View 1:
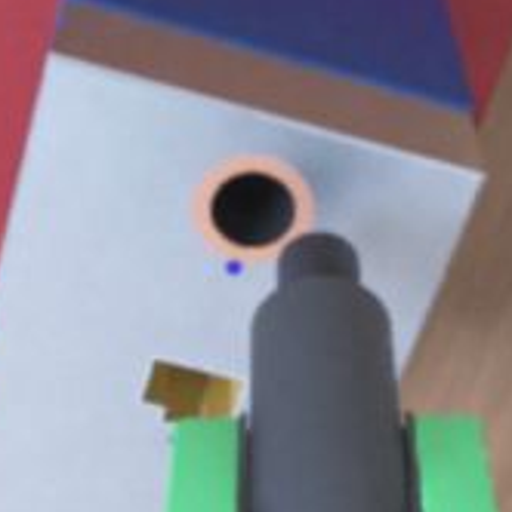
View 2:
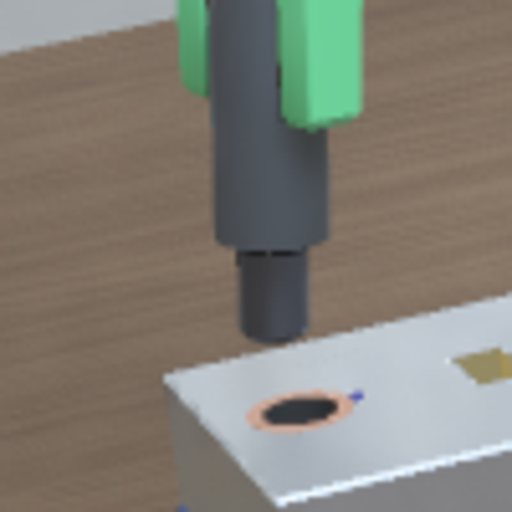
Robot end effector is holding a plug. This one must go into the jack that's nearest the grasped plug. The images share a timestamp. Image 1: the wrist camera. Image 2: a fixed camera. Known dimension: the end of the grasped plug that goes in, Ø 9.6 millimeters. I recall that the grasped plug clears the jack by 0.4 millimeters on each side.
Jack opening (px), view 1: (252, 210)
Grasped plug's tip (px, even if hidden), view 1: (317, 258)
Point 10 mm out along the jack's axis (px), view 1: (252, 249)
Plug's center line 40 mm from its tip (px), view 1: (328, 496)
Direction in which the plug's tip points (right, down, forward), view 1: [0.00, -0.66, 0.75]
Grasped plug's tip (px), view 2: (274, 337)
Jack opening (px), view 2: (300, 411)
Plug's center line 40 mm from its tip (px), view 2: (268, 46)
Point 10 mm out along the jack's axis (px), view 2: (290, 341)
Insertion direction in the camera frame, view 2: [0.12, 0.93, 0.34]
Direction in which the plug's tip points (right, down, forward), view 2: [0.01, 0.96, 0.27]
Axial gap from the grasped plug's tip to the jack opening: 8.1 mm
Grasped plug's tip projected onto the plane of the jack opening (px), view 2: (281, 393)
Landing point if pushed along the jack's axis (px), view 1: (316, 226)

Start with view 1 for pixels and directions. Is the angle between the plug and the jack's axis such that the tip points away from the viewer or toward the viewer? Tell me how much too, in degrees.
Toward, 8°

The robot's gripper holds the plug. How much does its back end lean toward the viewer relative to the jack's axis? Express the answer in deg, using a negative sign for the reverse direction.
-8

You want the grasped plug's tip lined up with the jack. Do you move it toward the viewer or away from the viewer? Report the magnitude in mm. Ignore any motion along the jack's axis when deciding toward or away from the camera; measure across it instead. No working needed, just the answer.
Toward, 2.3 mm

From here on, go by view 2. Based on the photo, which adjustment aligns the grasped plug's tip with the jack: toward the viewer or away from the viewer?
Toward

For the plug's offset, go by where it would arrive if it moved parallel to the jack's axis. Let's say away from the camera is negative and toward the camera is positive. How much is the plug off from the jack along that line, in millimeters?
-7.6 mm

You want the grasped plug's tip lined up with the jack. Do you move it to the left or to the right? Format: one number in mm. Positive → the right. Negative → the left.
2.1

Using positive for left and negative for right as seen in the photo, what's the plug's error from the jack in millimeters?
+2.1 mm
